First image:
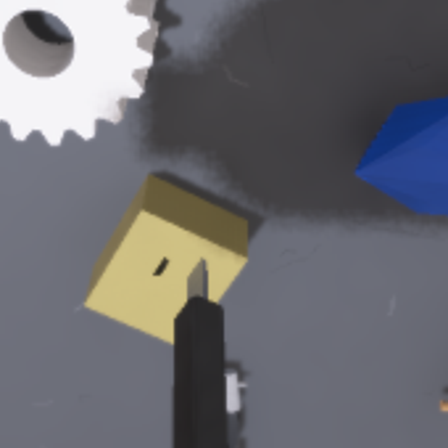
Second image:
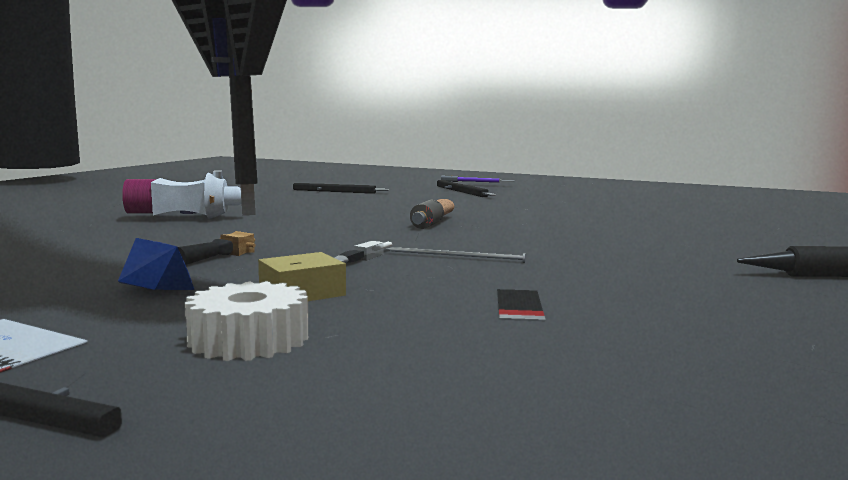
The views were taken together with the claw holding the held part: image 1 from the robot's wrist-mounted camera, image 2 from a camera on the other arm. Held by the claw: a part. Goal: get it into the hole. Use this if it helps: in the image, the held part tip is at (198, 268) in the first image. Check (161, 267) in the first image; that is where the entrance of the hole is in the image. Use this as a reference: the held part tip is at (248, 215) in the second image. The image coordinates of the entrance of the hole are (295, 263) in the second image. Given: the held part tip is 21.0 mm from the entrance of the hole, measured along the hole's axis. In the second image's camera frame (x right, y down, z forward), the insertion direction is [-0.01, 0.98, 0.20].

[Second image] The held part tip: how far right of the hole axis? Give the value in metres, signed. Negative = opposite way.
-0.0173
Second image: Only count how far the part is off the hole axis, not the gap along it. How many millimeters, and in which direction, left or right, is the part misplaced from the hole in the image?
17.3 mm, left
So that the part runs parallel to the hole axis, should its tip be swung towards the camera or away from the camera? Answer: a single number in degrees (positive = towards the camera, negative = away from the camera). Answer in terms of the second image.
-3
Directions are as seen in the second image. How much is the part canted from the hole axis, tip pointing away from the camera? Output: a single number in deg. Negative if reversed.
-3
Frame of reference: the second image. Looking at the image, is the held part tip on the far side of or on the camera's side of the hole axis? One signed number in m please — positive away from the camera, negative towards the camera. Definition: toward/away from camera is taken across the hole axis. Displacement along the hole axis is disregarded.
-0.0067
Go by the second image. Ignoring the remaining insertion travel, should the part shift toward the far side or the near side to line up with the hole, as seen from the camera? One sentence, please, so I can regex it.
It should shift toward the far side.
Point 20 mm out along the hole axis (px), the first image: (152, 335)
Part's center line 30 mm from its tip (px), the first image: (199, 403)
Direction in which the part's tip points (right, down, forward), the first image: [0.00, -0.59, 0.80]
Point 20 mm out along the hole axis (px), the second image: (294, 213)
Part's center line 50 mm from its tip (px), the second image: (240, 79)
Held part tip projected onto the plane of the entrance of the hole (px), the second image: (250, 269)
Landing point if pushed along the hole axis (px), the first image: (203, 199)
